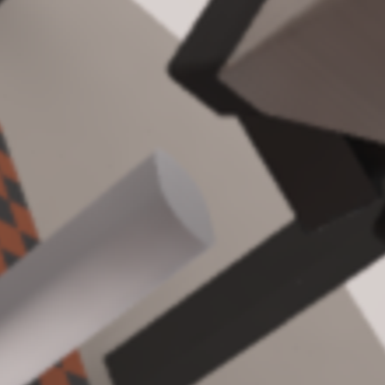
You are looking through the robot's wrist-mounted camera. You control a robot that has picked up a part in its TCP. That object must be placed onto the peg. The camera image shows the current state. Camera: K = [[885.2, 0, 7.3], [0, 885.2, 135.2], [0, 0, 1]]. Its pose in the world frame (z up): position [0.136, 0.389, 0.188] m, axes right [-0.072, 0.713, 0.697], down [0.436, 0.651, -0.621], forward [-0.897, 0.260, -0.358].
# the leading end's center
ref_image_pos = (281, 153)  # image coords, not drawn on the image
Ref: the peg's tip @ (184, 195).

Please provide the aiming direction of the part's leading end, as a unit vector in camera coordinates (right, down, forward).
[-0.77, 0.47, 0.43]
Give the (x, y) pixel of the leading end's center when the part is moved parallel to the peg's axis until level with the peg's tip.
(190, 222)
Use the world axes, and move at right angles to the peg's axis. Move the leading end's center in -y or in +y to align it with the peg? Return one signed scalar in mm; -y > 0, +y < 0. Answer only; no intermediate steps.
0.2
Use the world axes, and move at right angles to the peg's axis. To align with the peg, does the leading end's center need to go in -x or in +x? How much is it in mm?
6.2 mm -x
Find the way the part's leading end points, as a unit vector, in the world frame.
[-0.12, -0.13, -0.98]
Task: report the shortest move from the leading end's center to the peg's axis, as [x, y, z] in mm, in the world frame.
[-6.2, -0.2, 0.0]
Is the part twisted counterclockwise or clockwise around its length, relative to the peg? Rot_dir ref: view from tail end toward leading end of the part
Clockwise
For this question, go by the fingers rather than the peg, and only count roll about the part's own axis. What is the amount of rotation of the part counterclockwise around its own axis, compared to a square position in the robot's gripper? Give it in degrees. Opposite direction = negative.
-26
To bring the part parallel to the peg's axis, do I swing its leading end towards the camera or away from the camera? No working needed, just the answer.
Towards
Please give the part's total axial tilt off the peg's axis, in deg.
10
